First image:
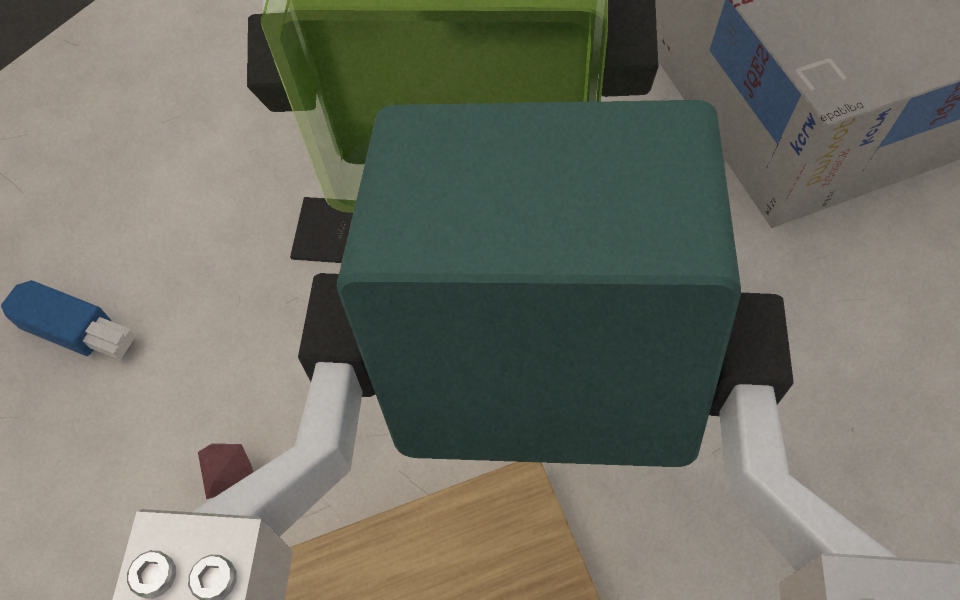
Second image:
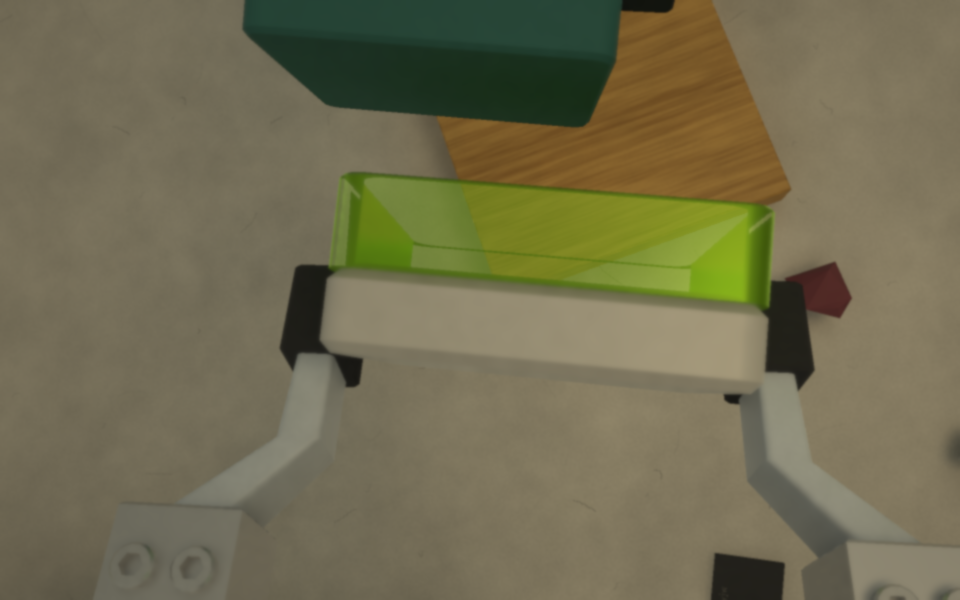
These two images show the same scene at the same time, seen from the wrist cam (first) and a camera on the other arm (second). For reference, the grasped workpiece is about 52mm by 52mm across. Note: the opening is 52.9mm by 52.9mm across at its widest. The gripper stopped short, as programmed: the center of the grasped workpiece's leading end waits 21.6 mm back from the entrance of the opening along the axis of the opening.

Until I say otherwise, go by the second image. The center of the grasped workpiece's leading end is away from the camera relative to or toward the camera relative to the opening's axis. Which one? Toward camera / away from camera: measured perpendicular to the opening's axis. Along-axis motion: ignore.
Toward
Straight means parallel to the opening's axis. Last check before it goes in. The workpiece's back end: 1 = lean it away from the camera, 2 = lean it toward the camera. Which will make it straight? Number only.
1
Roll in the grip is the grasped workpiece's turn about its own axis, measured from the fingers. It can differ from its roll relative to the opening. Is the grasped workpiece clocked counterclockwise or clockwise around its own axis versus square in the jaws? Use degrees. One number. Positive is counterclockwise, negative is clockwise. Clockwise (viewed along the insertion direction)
4
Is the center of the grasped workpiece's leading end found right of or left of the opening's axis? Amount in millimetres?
Left, 20 mm
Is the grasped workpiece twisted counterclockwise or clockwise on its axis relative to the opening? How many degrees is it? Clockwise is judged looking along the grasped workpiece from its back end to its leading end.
Counterclockwise, 2 degrees
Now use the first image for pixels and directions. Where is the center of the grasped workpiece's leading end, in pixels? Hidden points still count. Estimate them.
(546, 217)
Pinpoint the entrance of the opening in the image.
(445, 128)
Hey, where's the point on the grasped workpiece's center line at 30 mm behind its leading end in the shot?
(539, 361)
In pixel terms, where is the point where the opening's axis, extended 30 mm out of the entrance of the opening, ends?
(429, 261)
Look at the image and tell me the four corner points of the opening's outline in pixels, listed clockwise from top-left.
(273, 20), (592, 22), (577, 212), (338, 206)
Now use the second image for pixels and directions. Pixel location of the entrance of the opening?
(551, 229)
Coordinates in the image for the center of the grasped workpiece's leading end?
(442, 88)
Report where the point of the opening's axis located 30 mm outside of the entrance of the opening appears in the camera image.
(567, 53)
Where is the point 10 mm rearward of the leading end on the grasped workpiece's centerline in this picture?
(448, 27)
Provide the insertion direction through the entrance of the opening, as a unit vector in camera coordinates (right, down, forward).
[-0.10, 0.99, -0.10]
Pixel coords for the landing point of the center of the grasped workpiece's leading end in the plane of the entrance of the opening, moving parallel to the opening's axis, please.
(428, 216)
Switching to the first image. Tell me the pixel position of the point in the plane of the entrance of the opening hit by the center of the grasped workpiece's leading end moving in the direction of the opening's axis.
(549, 122)
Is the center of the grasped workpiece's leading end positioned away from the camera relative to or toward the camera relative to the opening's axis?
Toward
